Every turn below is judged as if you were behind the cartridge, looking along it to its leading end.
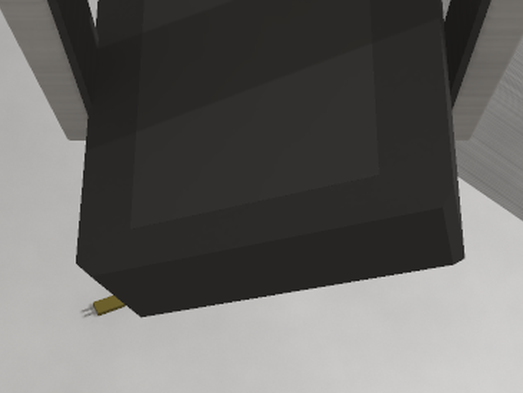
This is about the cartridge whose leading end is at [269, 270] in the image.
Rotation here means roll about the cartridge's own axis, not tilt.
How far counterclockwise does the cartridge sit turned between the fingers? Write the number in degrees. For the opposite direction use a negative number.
-20
